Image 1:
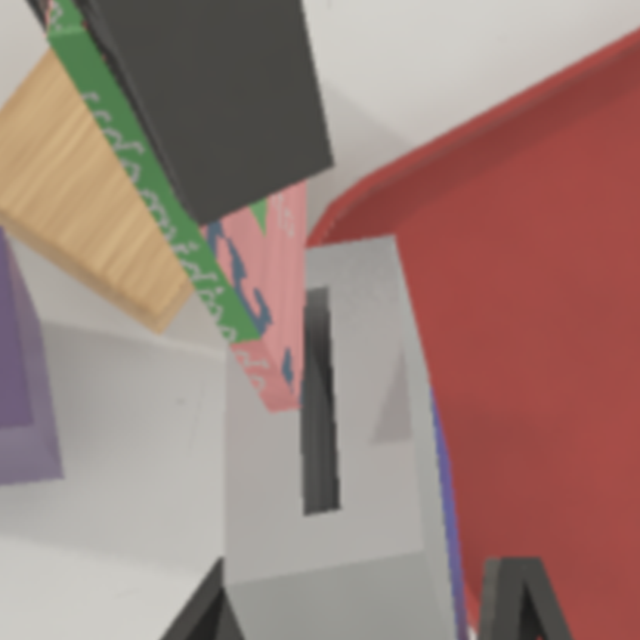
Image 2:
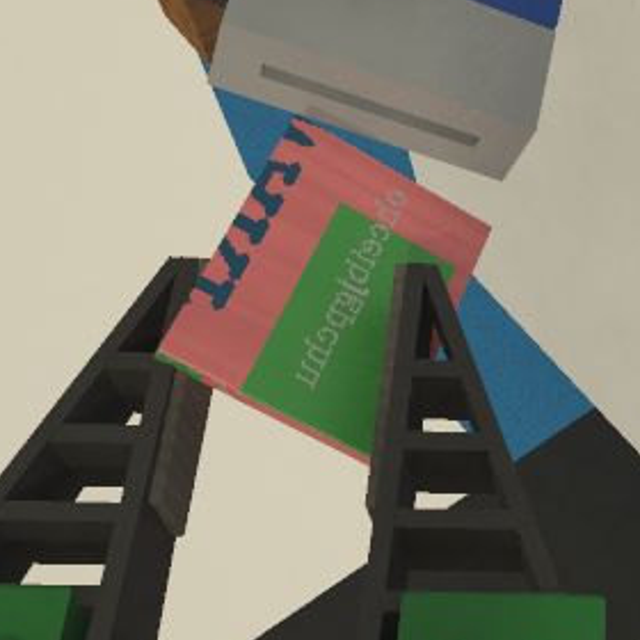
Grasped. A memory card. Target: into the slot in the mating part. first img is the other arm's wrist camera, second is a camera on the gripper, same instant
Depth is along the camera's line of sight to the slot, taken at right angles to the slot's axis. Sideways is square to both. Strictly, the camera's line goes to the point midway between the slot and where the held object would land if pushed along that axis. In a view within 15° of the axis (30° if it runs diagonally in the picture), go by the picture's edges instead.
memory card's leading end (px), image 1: (290, 272)
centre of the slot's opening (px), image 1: (316, 394)
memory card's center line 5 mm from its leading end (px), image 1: (264, 222)
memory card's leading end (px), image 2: (393, 175)
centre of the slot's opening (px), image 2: (371, 107)
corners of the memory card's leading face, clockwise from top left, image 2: (296, 112), (493, 226), (485, 234), (290, 122)
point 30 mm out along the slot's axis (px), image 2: (306, 350)
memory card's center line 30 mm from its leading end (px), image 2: (281, 396)
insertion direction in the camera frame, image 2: [0.12, -0.89, 0.45]
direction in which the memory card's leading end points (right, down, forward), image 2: [0.24, -0.77, 0.59]
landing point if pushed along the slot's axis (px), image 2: (407, 119)
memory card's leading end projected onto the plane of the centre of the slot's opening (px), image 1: (316, 356)
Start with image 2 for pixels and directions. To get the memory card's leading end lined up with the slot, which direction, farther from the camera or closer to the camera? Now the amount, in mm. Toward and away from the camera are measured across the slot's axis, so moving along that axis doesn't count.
closer, 0.5 mm
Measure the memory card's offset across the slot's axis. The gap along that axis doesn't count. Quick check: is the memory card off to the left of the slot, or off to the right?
It's off to the right.
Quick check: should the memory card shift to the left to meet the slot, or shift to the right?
It should shift to the left.
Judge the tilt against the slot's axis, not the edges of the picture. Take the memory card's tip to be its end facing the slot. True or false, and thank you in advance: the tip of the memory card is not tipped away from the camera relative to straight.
False
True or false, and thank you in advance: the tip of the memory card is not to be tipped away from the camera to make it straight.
True
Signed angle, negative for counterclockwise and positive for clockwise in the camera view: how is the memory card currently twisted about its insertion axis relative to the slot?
5.7°
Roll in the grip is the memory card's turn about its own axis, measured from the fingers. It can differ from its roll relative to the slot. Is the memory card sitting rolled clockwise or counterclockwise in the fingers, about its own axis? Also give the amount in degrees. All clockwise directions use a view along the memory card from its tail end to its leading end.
clockwise, 29.0 degrees
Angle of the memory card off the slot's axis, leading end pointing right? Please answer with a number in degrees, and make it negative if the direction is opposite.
10.1
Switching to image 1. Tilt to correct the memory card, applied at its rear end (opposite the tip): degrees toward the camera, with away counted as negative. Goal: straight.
-9.8°
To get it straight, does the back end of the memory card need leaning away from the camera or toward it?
Away from the camera
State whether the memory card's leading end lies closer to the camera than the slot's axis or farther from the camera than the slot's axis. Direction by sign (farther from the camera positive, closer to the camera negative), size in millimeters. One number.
4.1
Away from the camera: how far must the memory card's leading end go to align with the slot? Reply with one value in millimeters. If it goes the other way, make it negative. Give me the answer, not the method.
-4.1
